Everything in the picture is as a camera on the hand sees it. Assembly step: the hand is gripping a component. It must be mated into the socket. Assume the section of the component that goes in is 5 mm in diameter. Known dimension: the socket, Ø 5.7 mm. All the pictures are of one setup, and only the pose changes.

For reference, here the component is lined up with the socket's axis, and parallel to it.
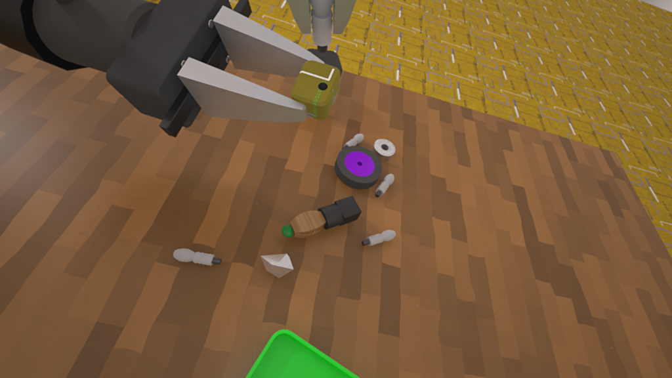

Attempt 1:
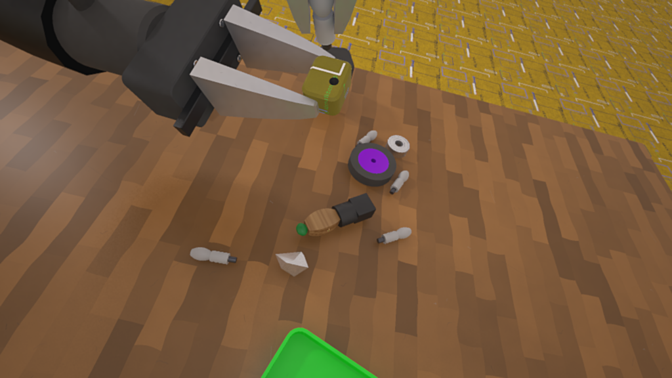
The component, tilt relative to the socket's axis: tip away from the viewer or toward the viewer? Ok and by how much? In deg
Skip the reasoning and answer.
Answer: 5.5° away
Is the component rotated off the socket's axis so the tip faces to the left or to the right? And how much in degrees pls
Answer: 1.9° right
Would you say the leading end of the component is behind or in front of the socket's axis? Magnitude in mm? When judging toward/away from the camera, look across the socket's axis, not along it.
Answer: 0.4 mm behind

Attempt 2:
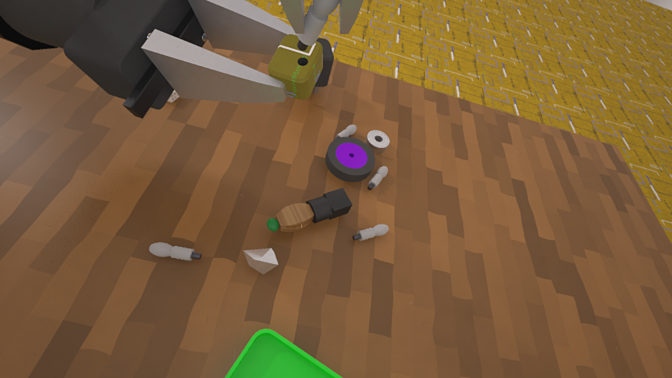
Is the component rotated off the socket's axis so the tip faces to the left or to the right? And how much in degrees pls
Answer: 25.1° left
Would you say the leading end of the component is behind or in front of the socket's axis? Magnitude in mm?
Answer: 2.6 mm in front
